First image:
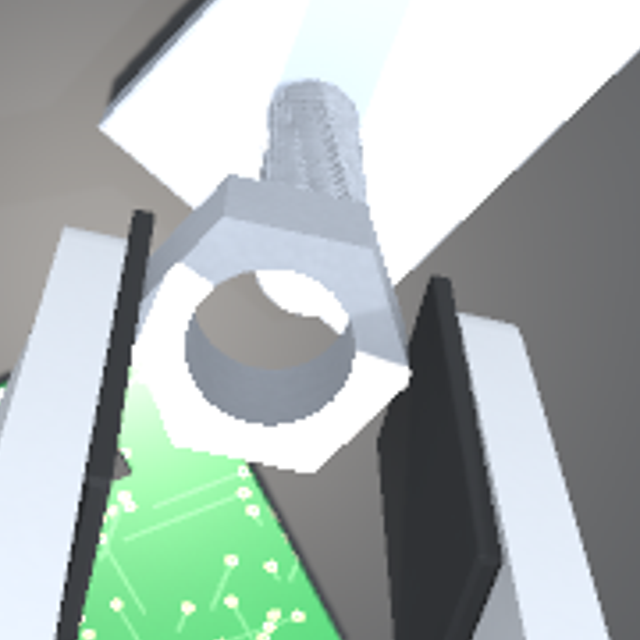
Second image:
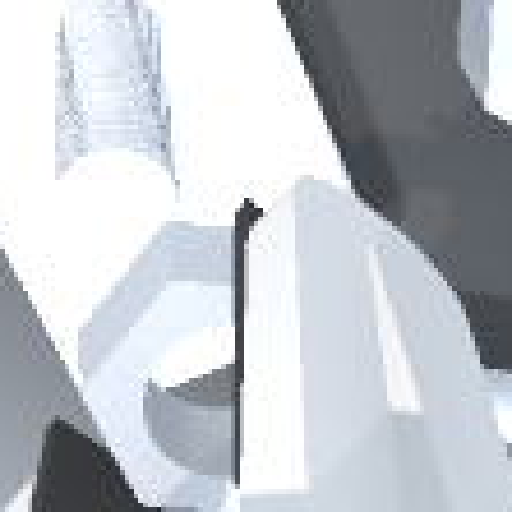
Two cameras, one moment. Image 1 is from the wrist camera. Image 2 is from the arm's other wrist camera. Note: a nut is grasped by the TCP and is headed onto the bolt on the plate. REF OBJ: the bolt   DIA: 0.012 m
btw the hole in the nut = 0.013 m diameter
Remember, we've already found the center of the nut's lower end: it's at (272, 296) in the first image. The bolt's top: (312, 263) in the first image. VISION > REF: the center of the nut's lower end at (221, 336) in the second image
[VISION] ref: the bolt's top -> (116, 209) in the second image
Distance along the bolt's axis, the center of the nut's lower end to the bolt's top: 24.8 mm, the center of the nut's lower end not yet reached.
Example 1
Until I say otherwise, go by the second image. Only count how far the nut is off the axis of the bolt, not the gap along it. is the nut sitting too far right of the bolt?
yes
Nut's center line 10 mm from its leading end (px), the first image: (269, 348)
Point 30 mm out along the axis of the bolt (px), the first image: (313, 401)
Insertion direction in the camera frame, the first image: [0.01, -0.44, 0.90]
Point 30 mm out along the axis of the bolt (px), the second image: (125, 376)
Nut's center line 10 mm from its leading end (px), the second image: (231, 402)
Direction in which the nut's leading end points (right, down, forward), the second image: [-0.08, -0.53, 0.84]
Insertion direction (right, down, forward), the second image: [-0.08, -0.53, 0.84]
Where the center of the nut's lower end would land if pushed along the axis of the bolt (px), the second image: (201, 204)
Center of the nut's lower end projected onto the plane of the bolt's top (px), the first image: (277, 195)
